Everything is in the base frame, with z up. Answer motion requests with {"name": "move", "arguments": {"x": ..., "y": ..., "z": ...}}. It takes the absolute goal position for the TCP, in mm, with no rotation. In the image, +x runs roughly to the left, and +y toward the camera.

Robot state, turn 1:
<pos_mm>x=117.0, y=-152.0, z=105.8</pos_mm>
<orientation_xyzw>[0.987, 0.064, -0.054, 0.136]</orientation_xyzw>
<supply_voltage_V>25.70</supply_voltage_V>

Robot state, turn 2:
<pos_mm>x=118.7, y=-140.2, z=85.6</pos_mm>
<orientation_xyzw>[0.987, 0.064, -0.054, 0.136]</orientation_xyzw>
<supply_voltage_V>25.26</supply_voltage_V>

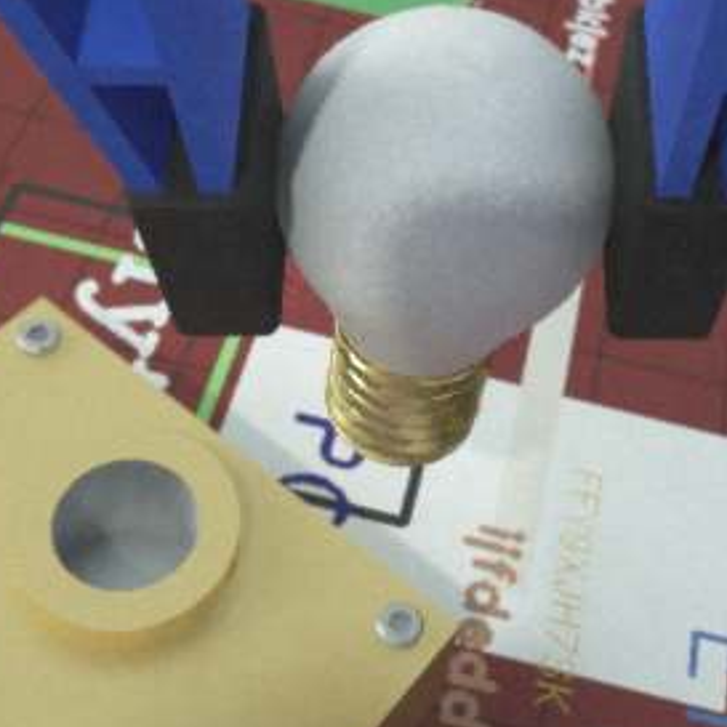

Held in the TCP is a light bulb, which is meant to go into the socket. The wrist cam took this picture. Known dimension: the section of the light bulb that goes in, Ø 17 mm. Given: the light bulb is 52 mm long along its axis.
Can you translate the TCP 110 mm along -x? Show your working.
Now at x=118.7, y=-140.2, z=85.6
Move by x=-110.0, y=0.0, z=0.0
x: 118.7 - 110.0 = 8.7
y: -140.2 + 0.0 = -140.2
z: 85.6 + 0.0 = 85.6
Answer: {"name": "move", "arguments": {"x": 8.7, "y": -140.2, "z": 85.6}}
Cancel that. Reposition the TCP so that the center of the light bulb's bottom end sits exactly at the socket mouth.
{"name": "move", "arguments": {"x": 149.1, "y": -139.6, "z": 51.6}}
